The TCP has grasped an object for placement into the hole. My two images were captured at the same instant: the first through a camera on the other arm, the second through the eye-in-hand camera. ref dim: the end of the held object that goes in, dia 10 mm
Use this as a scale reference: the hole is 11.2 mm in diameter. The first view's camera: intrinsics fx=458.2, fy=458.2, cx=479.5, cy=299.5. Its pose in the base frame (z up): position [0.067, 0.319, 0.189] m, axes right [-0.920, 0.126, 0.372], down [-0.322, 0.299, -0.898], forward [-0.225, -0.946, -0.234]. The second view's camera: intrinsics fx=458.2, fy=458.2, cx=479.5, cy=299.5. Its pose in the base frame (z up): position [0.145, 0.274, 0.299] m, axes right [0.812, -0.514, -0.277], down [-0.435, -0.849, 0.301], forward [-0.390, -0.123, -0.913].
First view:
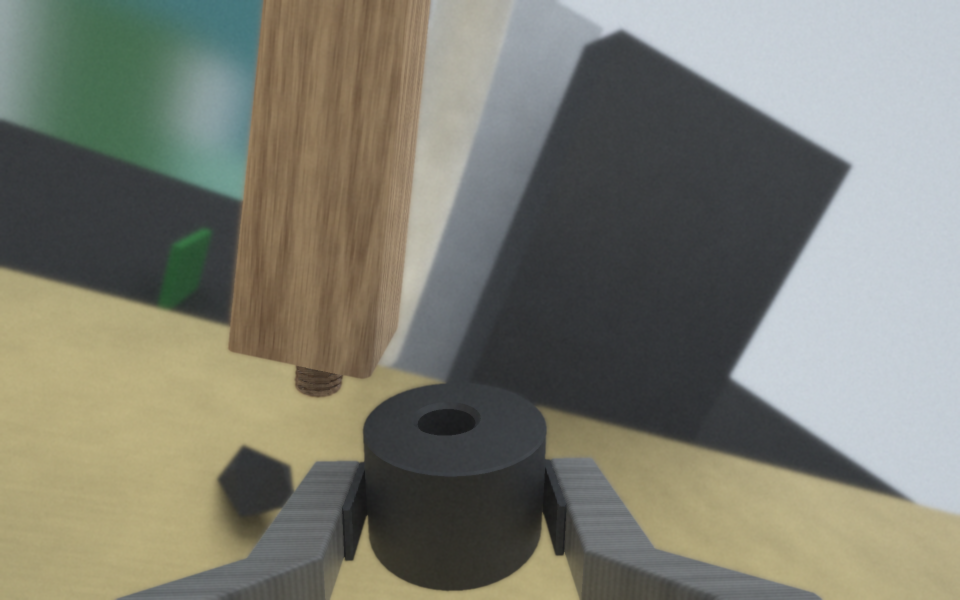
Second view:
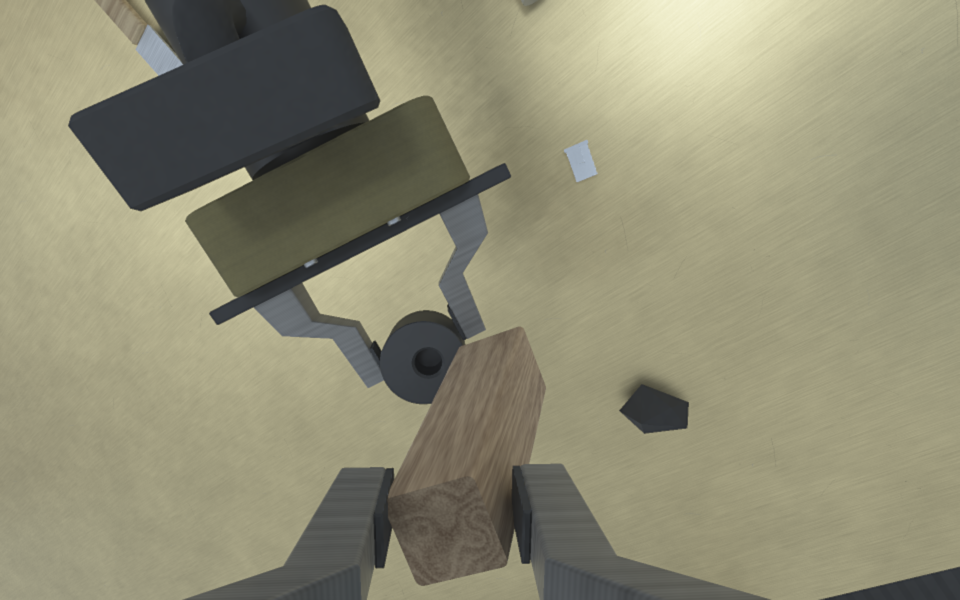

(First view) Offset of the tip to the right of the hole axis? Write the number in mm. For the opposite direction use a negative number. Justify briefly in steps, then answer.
Tip at (318, 385), hole at (446, 417)
Gap along the axis ≈ 1.1 mm
Pushed straight in, it lands at (318, 390)
Its miss has a component of 126.3 px to the left
Scale that way ≈ 5.0 px/mm
Offset = 126.3 / 5.0 = 25.3 mm
=> -25.3

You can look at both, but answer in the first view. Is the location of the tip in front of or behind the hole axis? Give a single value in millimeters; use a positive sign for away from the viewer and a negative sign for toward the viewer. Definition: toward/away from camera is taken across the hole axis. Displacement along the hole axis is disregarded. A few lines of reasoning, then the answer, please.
The first view: tip at (318, 385), hole at (446, 417)
The second view: tip at (504, 359), hole at (428, 363)
Let g be the gap along the axis, d the offset away from the first view's camera, and s the offset to the right in the first view
s ≈ -25.2 mm
In the first view it looks 7.3 mm out along the axis: 0.88 g + 0.47 d + 0.07 s = 7.3
In the second view it looks 30.1 mm across the axis (right is positive): 0.72 d - 0.69 s = 30.1
Solving: g = 0.9 mm, d = 17.7 mm
=> 17.7

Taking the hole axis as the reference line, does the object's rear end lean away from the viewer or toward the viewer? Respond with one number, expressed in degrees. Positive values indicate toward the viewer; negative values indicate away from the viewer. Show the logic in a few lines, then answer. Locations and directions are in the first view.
If it were straight, the object would be seen about 67° from end-on
It's seen about 58° from end-on
Its rear end leans 67 - 58 = 9° toward the viewer, so its tip points away from the viewer
=> 9

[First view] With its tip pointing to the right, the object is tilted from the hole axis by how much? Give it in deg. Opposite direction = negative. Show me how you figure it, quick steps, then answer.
Tip at (318, 385)
50 mm back along its center line: (342, 148)
If it were straight, that would be at (299, 143)
The difference has a component of 46.7 px to the right
At about 5.67 px/mm, that's 46.7 / 5.67 = 8.2 mm
Its rear end leans asin(8.2 / 50) = 9° that way, so its tip points to the left
=> -9
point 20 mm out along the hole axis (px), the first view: (445, 318)
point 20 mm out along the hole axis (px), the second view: (425, 380)
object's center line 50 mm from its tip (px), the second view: (487, 408)
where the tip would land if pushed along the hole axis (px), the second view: (504, 359)
